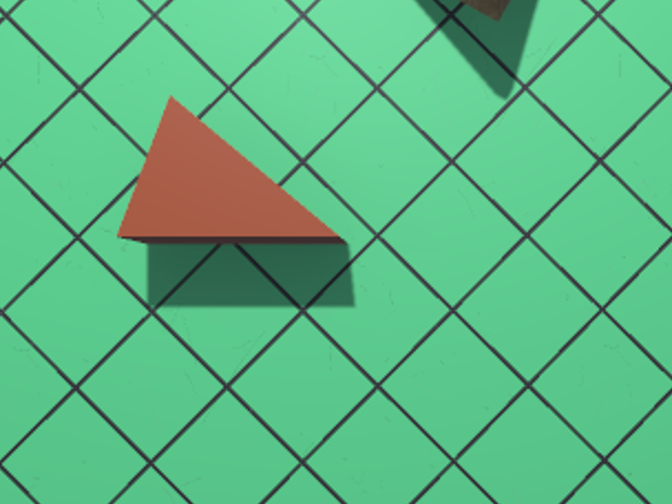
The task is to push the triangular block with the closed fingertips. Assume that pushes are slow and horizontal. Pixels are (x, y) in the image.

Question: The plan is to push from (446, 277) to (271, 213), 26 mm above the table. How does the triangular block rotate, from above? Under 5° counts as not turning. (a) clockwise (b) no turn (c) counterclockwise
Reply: b

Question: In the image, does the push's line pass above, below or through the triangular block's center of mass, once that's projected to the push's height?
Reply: Through it

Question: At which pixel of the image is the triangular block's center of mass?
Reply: (220, 195)

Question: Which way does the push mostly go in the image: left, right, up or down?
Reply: left
